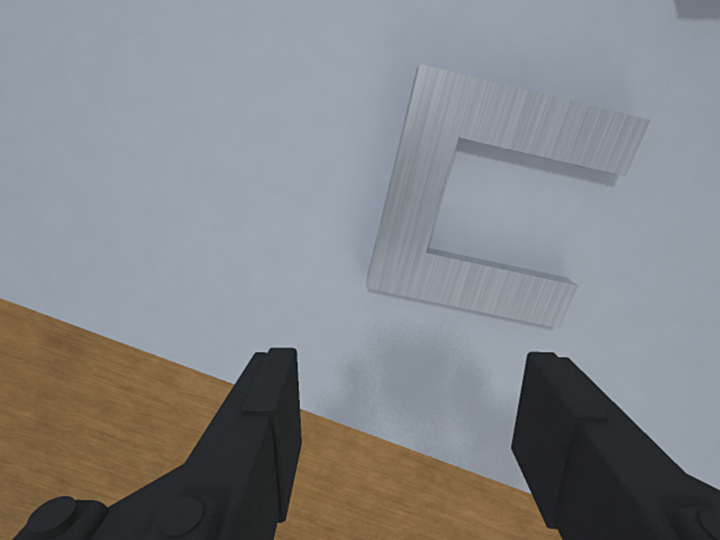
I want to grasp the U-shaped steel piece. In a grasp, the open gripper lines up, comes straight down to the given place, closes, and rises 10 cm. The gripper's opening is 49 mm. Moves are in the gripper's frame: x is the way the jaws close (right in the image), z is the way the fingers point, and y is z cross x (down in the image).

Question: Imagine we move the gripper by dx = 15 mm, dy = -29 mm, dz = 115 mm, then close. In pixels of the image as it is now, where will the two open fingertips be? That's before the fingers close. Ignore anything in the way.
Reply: (367, 194) and (469, 195)

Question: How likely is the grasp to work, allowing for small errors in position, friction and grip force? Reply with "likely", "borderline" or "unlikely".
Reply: likely

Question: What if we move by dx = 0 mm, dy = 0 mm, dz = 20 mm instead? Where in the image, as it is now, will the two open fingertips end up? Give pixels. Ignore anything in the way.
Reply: (311, 352) and (491, 355)

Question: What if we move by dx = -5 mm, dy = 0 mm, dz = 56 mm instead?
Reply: (310, 299) and (446, 301)

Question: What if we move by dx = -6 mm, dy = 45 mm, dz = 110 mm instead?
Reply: (326, 335) and (419, 337)
